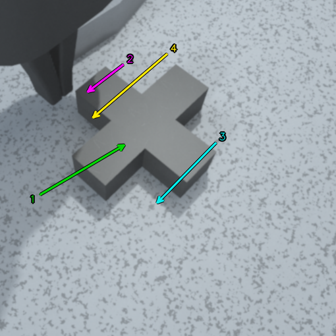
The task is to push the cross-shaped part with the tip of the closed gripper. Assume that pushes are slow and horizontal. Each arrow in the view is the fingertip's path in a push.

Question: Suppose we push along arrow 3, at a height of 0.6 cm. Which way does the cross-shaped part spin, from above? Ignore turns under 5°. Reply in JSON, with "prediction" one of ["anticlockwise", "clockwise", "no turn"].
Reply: {"prediction": "clockwise"}
